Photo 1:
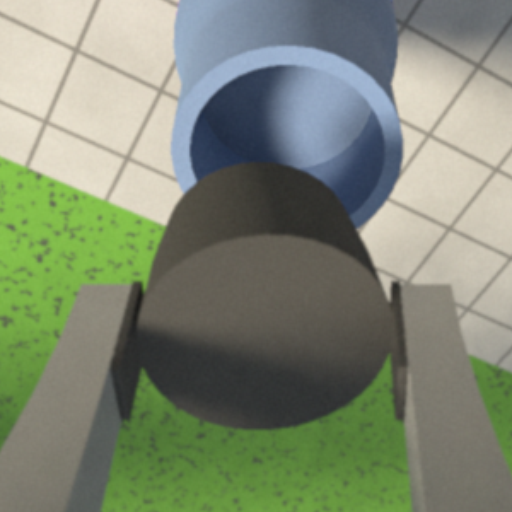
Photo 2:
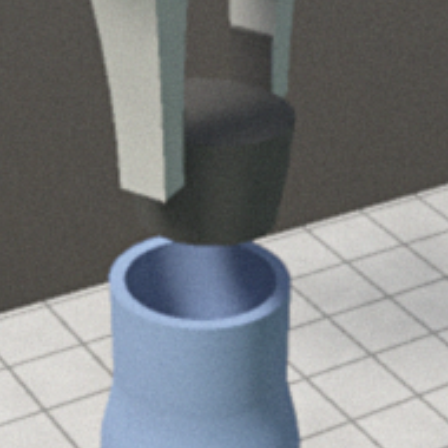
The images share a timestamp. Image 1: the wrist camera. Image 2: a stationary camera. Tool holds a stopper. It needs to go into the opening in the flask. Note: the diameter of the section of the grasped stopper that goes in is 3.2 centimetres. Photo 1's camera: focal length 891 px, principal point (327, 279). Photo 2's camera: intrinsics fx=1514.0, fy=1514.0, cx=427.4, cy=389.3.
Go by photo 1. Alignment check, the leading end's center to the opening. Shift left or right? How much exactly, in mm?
Right, 4.4 mm
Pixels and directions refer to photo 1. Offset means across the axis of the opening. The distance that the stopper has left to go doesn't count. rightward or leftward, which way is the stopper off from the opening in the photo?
leftward
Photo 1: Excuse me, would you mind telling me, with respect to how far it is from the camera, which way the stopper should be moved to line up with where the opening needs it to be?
Nearer the camera
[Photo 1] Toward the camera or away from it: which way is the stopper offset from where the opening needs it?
Away
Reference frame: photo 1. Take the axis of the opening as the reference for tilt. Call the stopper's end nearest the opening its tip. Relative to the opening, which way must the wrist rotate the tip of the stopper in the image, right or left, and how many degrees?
Right, 4 degrees
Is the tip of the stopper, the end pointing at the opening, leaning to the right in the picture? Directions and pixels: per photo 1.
No
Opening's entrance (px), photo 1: (287, 155)
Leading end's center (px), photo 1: (259, 243)
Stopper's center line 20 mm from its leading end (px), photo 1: (265, 328)
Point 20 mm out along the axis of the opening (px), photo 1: (288, 224)
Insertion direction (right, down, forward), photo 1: [-0.04, -0.62, 0.79]
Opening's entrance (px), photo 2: (201, 278)
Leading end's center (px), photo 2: (207, 214)
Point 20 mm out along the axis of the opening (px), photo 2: (201, 196)
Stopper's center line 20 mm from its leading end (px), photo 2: (209, 123)
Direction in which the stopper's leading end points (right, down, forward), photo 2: [-0.10, 0.84, 0.53]
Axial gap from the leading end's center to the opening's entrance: 19.2 mm
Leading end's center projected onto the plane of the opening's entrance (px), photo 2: (206, 293)
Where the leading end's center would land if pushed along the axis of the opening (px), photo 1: (261, 176)
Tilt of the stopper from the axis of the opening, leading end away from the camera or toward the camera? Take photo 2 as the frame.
Toward
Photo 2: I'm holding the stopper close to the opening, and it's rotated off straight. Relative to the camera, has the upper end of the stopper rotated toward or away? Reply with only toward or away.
away
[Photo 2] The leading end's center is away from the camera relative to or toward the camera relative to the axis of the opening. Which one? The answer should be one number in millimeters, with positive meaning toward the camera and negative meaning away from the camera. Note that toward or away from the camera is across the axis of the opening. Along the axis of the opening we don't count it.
+5.9
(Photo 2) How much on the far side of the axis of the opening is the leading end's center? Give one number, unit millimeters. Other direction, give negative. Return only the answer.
-5.9
